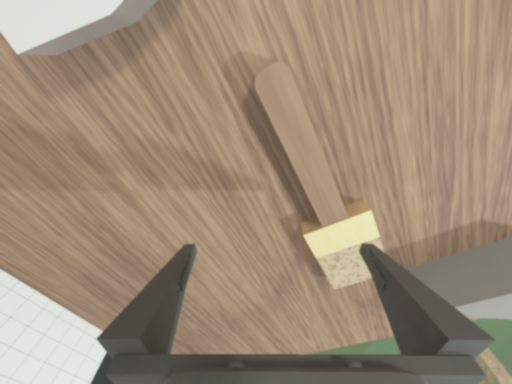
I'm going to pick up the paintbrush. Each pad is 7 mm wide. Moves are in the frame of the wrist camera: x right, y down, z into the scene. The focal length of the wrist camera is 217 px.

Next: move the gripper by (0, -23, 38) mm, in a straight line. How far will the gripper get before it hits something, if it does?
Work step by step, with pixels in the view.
Path of the gripper's tip: (277, 247) to (273, 201)
Height above the table: 42 mm to -2 mm
After 31 mm, a finger hits the paintbrush at (341, 216).
Answer: About 31 mm
